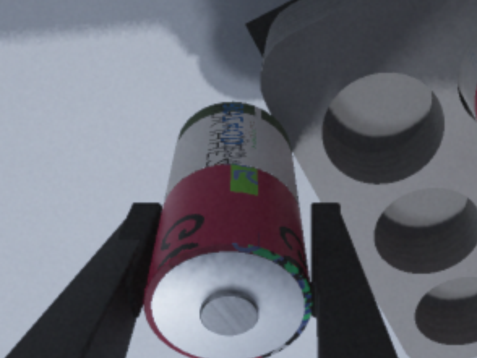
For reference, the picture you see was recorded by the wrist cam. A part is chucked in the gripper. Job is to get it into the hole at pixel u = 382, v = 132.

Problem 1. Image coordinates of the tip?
[234, 155]
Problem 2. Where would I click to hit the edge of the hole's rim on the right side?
[444, 131]
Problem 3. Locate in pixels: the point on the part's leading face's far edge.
[239, 202]
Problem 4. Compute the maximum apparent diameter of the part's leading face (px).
116
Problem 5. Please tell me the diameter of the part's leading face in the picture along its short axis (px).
101
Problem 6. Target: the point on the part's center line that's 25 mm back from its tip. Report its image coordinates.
[232, 218]
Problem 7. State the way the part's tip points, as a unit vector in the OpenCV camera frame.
[-0.09, -0.60, 0.79]
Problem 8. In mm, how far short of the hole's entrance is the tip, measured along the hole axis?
4.6 mm
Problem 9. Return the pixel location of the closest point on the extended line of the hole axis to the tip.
[385, 141]
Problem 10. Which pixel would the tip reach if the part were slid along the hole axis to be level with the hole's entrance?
[236, 145]
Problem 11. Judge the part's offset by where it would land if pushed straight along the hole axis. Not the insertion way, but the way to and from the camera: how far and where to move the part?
3.2 mm closer to the camera
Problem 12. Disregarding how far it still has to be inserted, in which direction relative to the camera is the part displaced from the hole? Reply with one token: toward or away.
away
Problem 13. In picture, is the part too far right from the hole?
No
